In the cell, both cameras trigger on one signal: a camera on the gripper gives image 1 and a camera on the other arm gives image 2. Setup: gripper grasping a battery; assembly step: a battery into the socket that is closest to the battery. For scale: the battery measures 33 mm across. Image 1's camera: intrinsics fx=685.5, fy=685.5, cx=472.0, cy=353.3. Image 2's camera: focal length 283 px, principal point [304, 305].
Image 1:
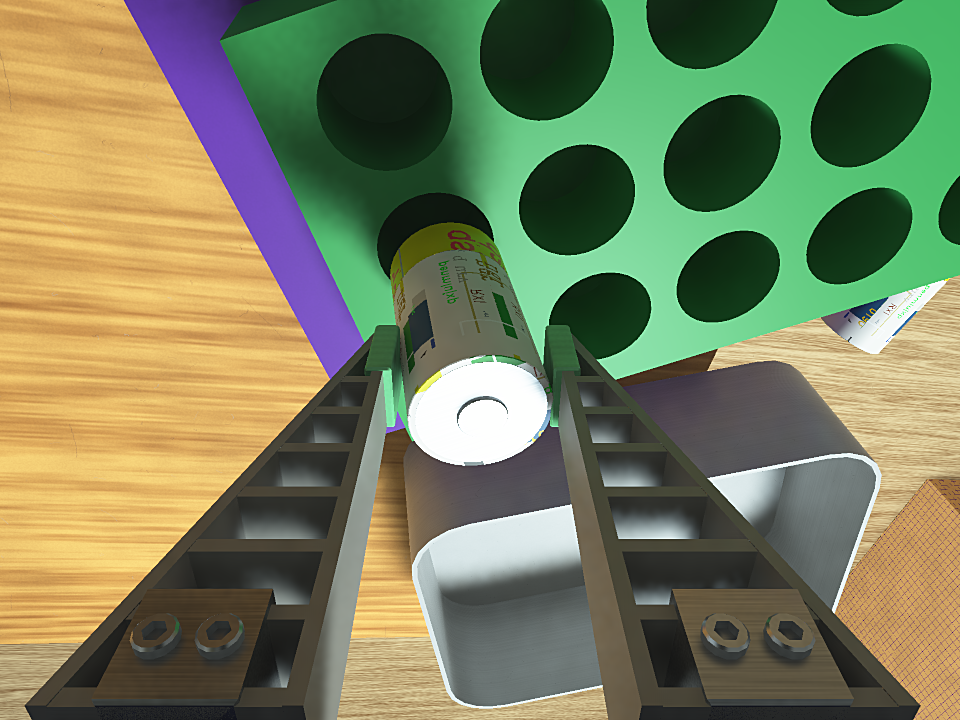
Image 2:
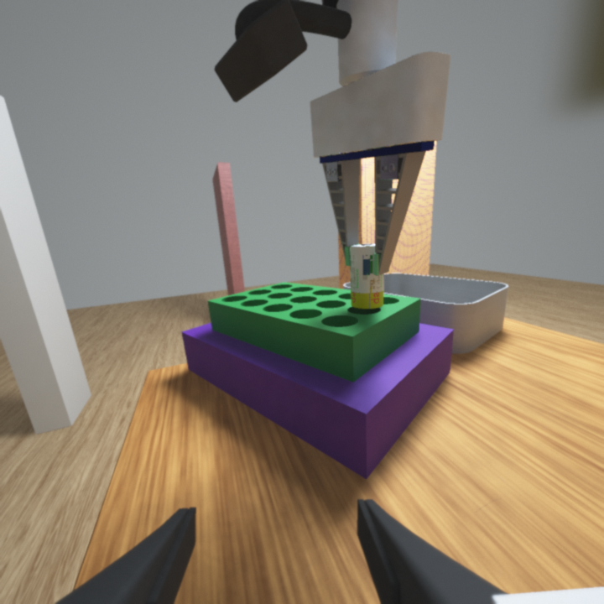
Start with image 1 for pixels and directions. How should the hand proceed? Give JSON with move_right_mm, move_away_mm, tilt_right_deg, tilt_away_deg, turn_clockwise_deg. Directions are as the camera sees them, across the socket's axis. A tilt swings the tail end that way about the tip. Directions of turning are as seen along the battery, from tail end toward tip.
{"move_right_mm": -1.6, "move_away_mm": -7.3, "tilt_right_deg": -1, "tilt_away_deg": -1, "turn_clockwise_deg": 0}

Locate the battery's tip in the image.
[447, 273]

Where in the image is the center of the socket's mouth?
[436, 247]

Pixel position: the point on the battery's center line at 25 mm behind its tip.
[459, 322]

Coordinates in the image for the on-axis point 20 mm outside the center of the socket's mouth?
[443, 283]

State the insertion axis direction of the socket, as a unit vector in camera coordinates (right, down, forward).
[-0.14, -0.60, 0.79]

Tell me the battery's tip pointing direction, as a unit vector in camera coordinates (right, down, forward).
[-0.16, -0.61, 0.78]

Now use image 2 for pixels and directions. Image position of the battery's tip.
[367, 304]

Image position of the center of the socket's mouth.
[363, 309]

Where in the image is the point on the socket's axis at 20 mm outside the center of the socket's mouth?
[363, 290]

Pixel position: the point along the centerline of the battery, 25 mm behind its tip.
[366, 281]

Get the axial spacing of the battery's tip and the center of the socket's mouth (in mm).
3

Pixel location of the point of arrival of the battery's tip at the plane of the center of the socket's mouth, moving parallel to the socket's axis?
[367, 307]

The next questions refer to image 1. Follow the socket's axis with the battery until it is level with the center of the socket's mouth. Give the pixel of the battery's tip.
[445, 268]

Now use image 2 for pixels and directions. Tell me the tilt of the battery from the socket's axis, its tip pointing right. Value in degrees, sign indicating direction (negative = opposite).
0
